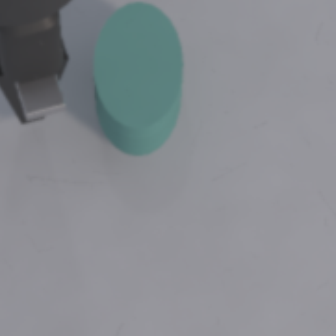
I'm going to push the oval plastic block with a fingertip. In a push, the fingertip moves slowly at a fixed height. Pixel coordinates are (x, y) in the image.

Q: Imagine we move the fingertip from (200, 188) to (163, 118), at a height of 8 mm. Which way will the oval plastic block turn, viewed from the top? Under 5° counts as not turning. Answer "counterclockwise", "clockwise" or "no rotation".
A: no rotation
